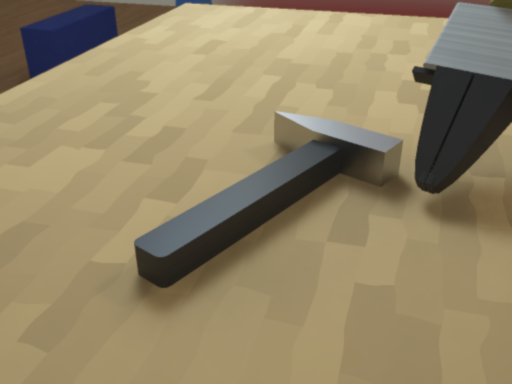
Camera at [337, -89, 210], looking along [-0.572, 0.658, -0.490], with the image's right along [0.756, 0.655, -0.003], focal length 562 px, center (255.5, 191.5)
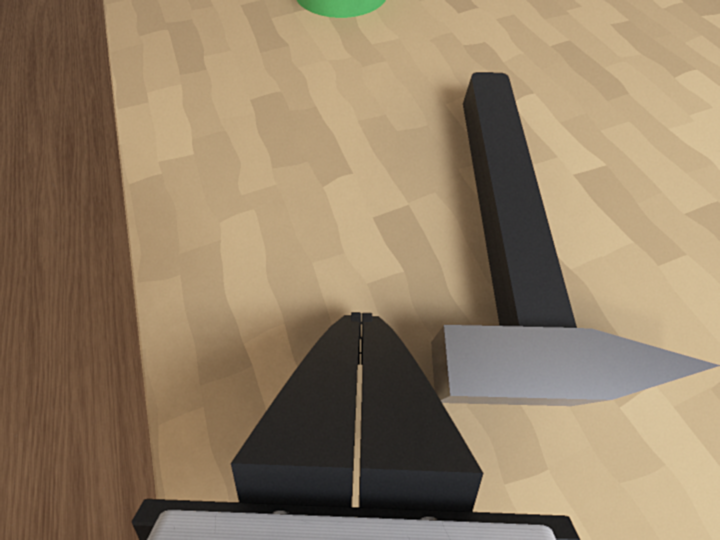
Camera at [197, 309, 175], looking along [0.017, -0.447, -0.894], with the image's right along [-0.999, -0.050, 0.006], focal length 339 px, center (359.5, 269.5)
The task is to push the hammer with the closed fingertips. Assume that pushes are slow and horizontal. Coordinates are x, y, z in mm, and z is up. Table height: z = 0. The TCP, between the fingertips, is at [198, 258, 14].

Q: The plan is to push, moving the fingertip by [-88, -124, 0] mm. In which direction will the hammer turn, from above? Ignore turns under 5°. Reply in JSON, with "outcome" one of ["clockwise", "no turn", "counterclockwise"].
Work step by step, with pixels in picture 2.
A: The push goes from [361, 324] to [505, 147].
In picture 2, it goes mostly up.
The center of mass is at [535, 345].
The push's line passes left of the center of mass.
Pushing up, left of the center of mass, turns it clockwise.
Answer: {"outcome": "clockwise"}
